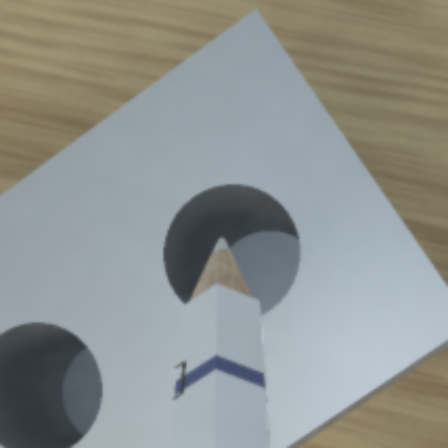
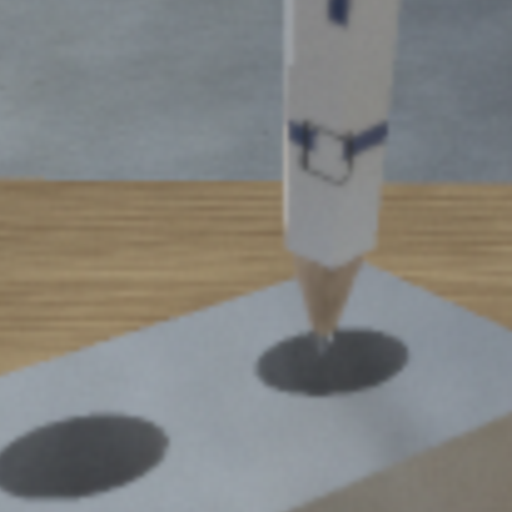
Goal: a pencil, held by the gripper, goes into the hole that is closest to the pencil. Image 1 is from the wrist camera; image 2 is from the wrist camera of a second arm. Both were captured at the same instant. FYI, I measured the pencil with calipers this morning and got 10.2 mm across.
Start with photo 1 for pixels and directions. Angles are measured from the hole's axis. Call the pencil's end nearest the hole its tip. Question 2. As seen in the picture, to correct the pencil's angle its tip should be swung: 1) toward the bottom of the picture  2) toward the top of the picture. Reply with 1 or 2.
1

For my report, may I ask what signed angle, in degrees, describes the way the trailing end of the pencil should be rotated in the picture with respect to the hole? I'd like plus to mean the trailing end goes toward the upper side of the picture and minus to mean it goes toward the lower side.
+31°

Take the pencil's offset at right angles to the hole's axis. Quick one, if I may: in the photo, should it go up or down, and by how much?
Down, 1.5 mm

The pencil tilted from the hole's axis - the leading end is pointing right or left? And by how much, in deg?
left, 8°
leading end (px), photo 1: (221, 241)
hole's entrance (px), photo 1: (231, 253)
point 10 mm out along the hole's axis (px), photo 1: (219, 243)
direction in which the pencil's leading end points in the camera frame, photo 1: [0.00, -0.53, 0.85]
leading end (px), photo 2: (322, 352)
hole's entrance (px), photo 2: (332, 360)
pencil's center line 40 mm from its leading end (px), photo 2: (335, 110)
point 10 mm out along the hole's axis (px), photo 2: (322, 279)
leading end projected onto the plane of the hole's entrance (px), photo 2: (322, 355)
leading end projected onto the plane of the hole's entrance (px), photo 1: (222, 242)

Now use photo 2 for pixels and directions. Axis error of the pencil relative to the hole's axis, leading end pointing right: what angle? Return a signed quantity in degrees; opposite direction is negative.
-6

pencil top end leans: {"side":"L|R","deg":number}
{"side":"R","deg":6}

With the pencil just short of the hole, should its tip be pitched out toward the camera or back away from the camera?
Out toward the camera

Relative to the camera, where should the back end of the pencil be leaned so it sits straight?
Away from the camera
